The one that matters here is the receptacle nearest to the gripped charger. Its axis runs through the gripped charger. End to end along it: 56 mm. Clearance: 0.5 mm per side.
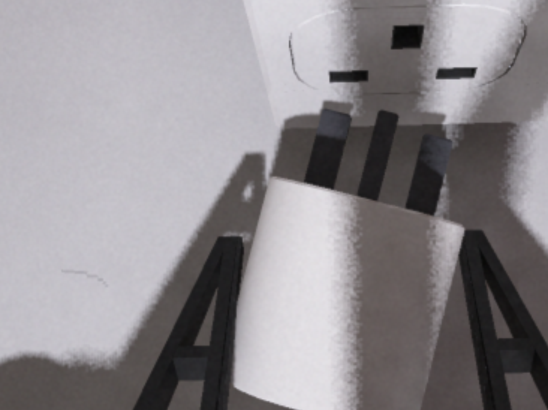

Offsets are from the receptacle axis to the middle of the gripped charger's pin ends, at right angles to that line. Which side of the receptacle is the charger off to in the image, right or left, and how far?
Left, 3.9 mm

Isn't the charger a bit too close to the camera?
No

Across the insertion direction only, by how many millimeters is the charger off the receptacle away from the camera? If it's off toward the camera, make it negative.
+9.4 mm

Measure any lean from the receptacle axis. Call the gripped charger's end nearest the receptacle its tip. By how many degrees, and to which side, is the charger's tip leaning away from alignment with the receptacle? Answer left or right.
17 degrees, right

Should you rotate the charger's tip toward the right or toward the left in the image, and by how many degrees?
Toward the left, 17°

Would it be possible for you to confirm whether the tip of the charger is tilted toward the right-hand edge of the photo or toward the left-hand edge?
It is tilted toward the right-hand edge.

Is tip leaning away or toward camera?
toward

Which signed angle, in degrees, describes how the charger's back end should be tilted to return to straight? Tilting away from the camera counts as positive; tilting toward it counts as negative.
-13°
